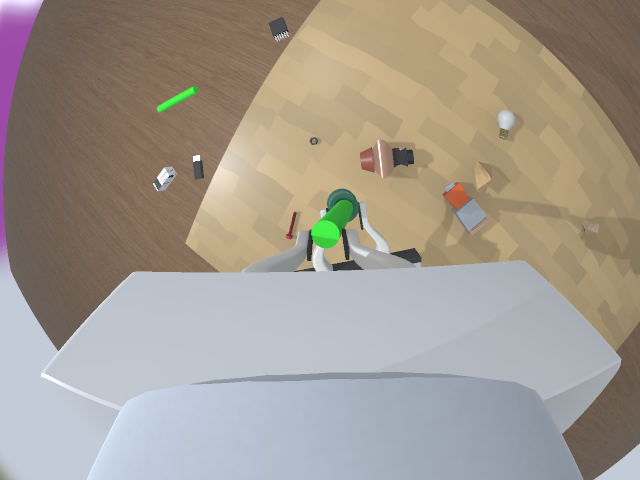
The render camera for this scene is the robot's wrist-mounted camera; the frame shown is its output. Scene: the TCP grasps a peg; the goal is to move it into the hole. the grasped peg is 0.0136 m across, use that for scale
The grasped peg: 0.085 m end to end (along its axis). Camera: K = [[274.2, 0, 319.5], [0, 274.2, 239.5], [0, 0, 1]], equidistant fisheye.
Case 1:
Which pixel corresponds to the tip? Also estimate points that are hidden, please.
(344, 208)
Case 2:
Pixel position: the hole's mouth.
(344, 208)
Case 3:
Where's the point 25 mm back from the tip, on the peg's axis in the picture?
(340, 213)
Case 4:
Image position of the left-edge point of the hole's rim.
(335, 208)
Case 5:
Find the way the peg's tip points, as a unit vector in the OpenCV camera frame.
[0.19, -0.25, 0.95]
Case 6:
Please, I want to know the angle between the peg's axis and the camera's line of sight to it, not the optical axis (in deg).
10°
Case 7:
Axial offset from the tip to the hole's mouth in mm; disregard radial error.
Can't tell exactly from nearly end-on: about 0 to 14 mm. A side view would settle it.
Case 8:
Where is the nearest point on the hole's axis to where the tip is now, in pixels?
(344, 208)
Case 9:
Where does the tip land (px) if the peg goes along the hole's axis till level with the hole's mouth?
(344, 208)
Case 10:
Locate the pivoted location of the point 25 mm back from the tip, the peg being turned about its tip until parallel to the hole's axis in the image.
(346, 213)
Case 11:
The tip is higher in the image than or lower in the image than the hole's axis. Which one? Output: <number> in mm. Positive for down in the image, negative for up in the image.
0.0
